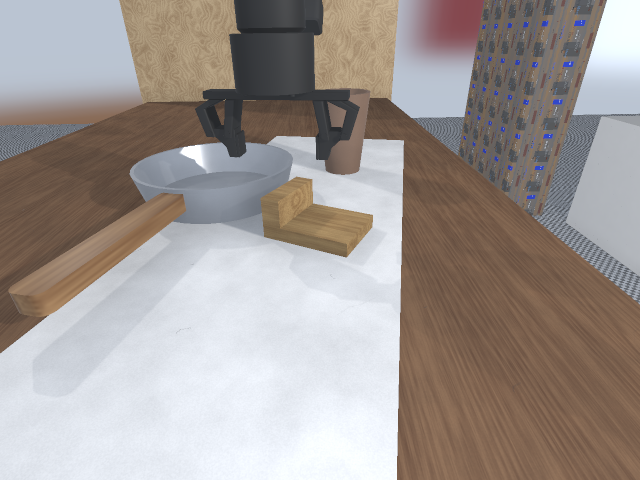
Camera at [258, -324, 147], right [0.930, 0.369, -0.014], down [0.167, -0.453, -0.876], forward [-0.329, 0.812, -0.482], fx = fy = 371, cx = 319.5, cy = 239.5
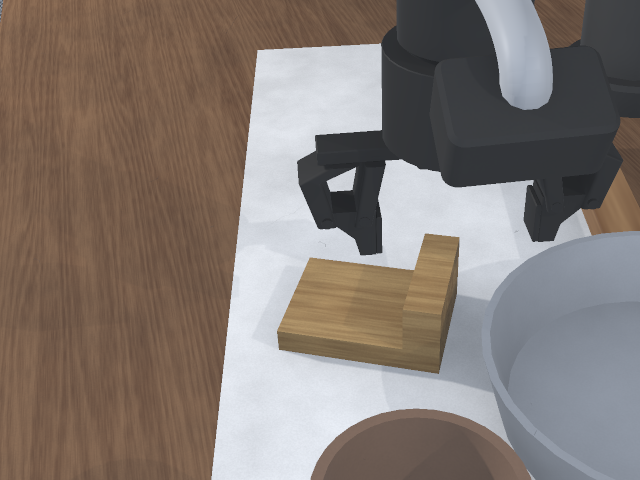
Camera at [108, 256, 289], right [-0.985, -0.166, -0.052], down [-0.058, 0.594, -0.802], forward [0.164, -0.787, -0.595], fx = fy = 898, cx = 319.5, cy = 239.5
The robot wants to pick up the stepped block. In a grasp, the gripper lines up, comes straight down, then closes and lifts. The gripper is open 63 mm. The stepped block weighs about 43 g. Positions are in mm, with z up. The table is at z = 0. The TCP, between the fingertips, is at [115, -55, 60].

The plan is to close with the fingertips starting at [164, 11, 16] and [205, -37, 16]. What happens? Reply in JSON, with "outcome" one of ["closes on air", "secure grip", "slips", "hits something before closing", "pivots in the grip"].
{"outcome": "closes on air"}
